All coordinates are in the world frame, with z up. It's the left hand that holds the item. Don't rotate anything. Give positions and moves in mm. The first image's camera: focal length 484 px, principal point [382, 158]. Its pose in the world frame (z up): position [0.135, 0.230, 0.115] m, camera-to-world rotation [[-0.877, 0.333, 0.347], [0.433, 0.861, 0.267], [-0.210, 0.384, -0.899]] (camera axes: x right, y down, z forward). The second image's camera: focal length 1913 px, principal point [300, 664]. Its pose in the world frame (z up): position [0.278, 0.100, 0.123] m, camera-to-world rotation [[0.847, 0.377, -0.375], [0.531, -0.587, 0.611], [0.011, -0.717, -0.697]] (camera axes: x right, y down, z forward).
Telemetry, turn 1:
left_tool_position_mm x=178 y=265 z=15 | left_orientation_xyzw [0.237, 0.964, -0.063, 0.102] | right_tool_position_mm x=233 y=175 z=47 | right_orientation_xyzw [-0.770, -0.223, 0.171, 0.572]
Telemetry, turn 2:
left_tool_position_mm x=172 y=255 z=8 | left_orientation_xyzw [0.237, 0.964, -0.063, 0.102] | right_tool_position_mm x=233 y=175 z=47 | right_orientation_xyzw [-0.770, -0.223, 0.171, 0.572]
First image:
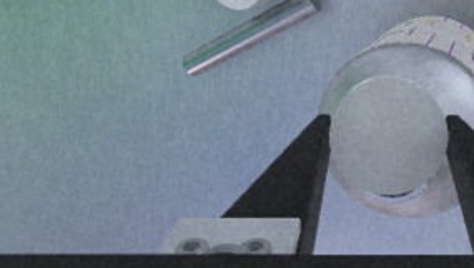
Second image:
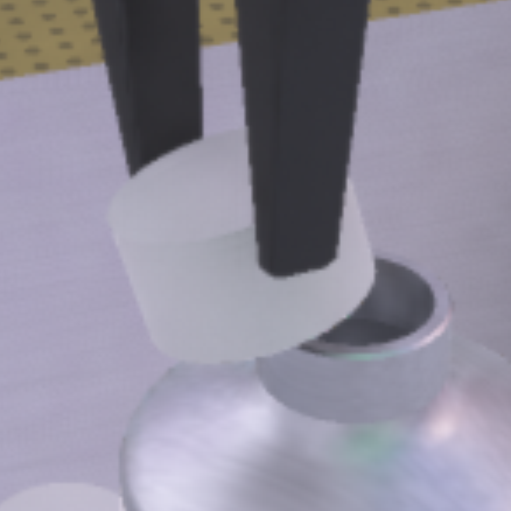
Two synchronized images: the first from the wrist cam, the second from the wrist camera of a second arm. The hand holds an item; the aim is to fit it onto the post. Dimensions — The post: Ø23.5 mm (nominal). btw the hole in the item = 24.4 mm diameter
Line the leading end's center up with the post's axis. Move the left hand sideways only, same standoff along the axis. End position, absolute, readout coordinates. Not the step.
x=178 y=266 z=8
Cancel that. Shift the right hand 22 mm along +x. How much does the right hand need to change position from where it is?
x=22 y=0 z=0
